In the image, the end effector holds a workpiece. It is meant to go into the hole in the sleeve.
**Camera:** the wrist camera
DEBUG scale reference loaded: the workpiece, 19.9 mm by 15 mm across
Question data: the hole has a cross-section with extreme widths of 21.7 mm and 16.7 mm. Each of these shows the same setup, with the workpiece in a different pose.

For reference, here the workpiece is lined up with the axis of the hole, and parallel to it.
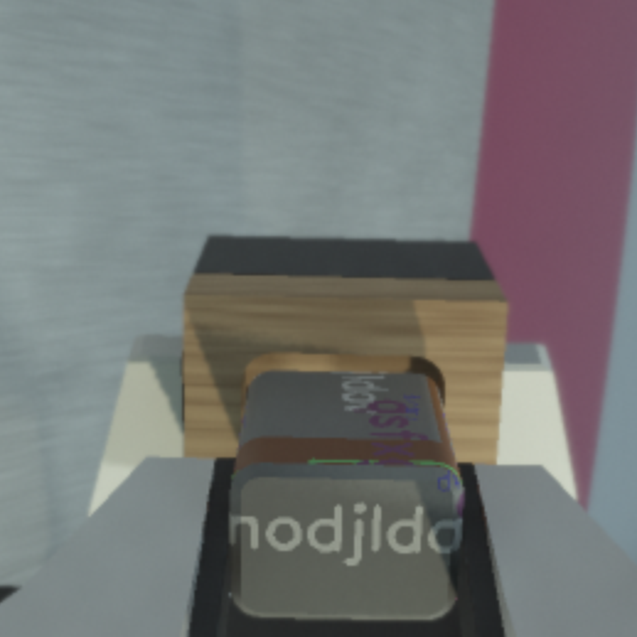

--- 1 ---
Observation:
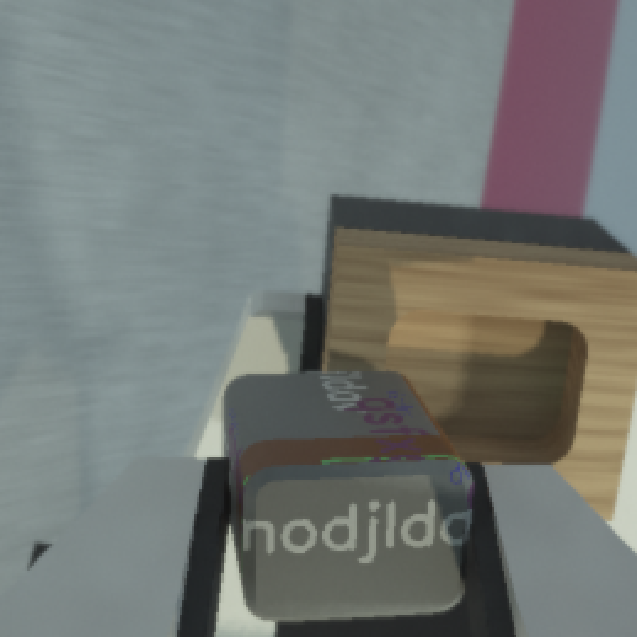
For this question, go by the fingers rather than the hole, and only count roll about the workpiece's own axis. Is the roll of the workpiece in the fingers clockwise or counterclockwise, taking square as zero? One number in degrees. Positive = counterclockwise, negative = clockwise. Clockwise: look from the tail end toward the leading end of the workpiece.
0.0
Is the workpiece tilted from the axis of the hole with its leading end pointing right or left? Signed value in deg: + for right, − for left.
-6.8
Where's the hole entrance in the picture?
(483, 390)
